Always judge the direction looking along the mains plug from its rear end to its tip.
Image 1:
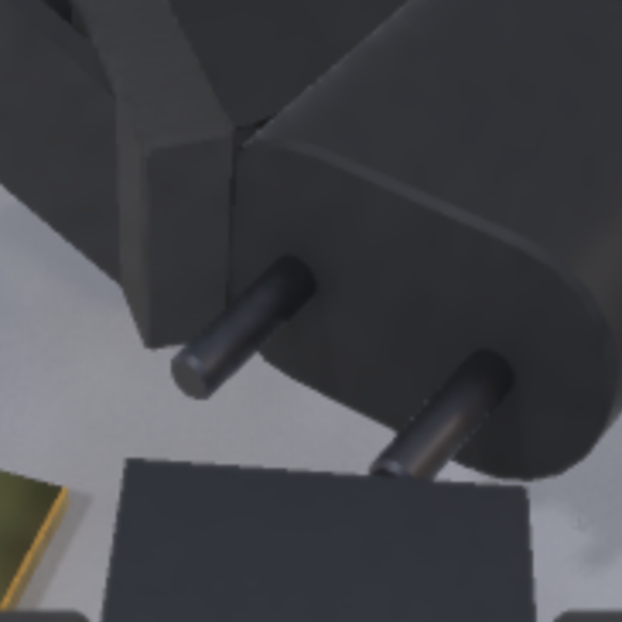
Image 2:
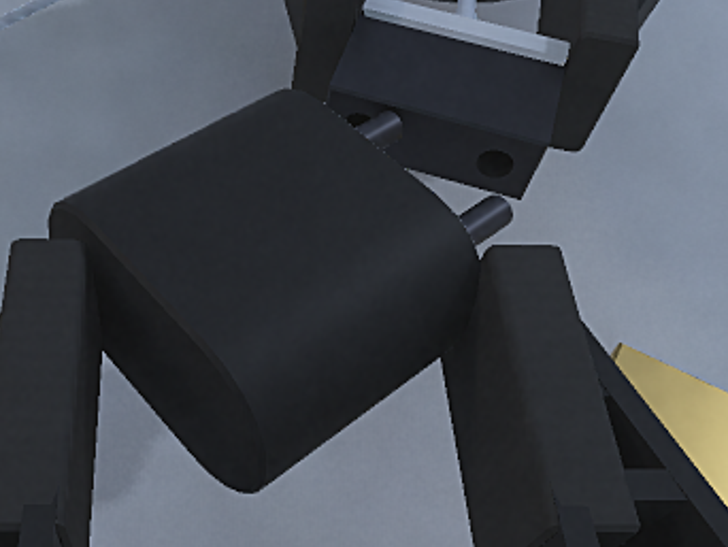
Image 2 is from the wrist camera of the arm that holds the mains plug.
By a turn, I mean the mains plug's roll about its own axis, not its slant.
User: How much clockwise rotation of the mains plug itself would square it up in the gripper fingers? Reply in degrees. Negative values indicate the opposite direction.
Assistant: -1.8
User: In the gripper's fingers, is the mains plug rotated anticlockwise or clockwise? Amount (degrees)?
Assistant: clockwise, 1.8°
